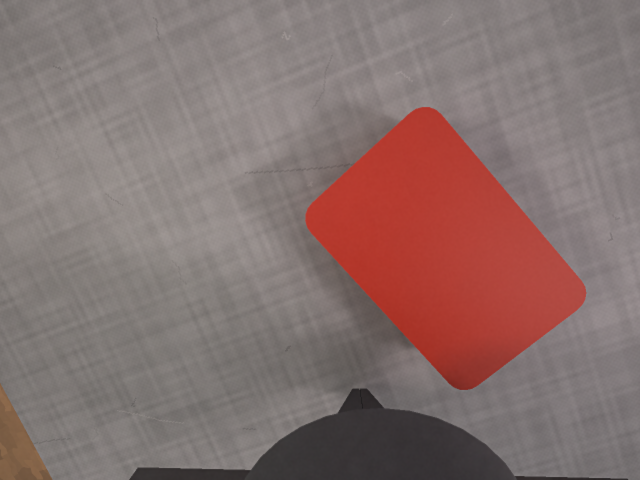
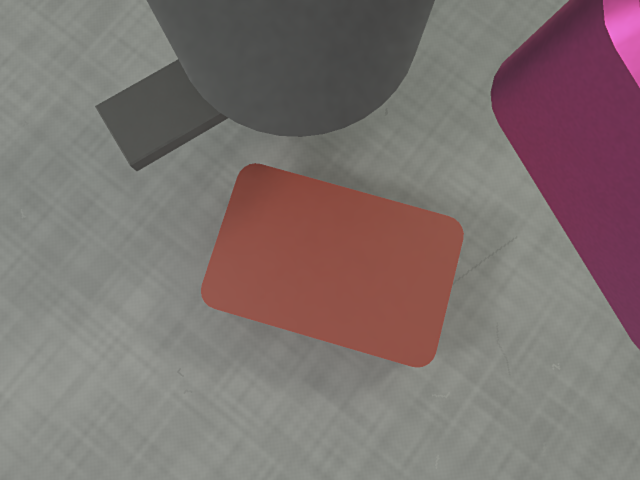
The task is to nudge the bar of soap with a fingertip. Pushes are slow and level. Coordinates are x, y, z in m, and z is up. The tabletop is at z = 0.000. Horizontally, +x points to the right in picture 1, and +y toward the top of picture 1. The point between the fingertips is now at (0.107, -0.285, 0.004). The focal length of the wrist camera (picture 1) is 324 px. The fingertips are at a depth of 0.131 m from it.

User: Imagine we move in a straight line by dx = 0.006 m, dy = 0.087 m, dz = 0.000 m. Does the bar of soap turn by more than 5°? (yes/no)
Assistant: yes

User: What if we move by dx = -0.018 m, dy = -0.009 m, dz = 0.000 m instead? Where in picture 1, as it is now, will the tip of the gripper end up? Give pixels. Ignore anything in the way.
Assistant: (315, 413)

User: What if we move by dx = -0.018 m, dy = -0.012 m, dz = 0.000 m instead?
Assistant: (313, 419)

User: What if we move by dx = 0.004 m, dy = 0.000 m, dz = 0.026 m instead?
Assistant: (376, 444)
